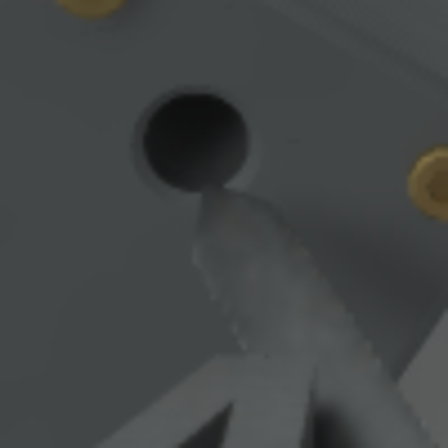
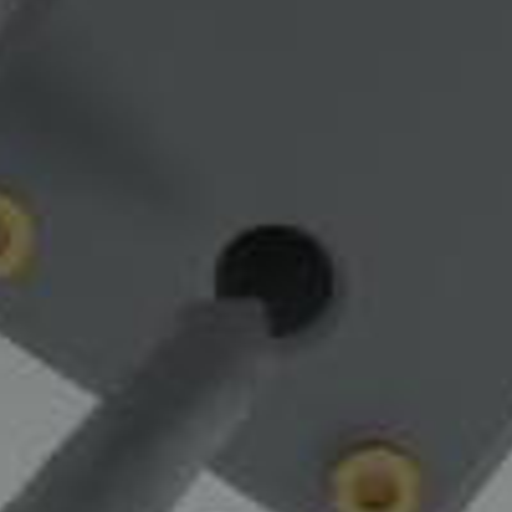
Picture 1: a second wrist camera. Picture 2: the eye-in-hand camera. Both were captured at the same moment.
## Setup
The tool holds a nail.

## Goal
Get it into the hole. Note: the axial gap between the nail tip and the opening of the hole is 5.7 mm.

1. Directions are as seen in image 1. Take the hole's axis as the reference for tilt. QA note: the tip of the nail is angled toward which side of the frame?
Left
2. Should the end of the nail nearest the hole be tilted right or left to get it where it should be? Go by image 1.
right
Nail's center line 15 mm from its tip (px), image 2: (186, 393)
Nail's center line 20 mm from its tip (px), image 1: (288, 320)
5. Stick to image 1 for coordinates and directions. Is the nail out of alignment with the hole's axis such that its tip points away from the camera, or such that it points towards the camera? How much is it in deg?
1.4° towards
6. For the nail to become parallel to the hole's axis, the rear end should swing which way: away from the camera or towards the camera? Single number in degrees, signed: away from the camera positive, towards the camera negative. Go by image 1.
-1.4
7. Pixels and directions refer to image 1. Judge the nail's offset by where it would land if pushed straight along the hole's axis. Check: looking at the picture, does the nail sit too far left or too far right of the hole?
Too far right
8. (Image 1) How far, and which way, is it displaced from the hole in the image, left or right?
0.7 mm right
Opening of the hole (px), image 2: (272, 285)
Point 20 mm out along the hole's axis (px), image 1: (201, 266)
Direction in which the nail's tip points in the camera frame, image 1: [-0.31, -0.32, 0.89]
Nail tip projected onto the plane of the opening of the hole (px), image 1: (207, 158)
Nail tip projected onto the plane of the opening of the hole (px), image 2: (261, 272)
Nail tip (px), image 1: (209, 189)
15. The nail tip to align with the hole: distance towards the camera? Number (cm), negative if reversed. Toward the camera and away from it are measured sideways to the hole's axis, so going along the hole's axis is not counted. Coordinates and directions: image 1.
0.08
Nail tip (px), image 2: (257, 305)
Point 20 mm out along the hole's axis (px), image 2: (260, 414)
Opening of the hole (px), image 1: (197, 147)
